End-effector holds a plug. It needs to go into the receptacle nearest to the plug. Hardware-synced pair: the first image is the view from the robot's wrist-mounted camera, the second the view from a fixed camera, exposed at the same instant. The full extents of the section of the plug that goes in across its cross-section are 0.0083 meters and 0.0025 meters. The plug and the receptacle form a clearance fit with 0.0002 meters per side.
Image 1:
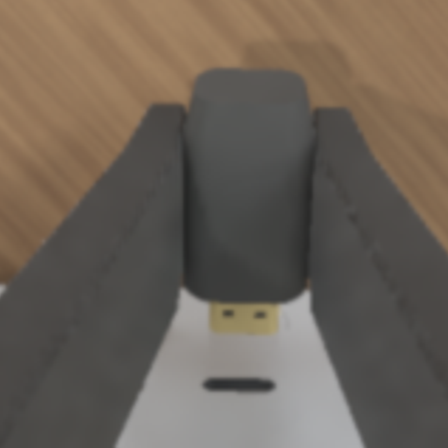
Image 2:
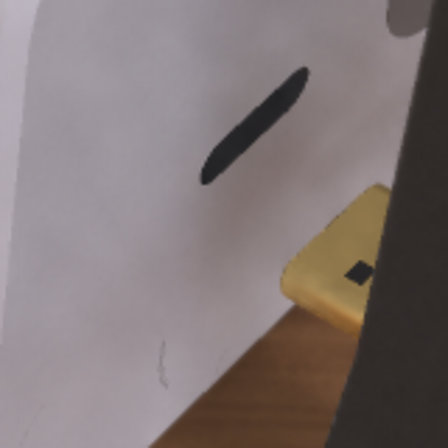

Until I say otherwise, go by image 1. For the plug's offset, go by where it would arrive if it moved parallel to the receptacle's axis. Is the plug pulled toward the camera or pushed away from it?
pushed
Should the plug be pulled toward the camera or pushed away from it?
pulled
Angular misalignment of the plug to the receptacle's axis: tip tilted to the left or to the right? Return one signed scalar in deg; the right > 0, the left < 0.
-1
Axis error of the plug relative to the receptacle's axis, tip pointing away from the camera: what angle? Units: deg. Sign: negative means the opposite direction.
7
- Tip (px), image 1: (243, 329)
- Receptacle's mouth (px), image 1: (239, 385)
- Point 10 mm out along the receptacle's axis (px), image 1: (239, 313)
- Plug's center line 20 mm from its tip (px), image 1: (247, 191)
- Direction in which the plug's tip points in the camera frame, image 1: [-0.02, 0.81, 0.59]
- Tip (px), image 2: (328, 237)
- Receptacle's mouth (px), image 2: (254, 125)
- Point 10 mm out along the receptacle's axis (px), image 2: (419, 233)
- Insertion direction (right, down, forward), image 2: [-0.76, -0.51, 0.41]
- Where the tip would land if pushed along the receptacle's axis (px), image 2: (241, 179)
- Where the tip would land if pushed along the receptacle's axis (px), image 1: (243, 367)
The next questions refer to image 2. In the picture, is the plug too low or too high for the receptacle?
It's too low in the picture.
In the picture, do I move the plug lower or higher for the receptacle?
Move it higher in the picture.
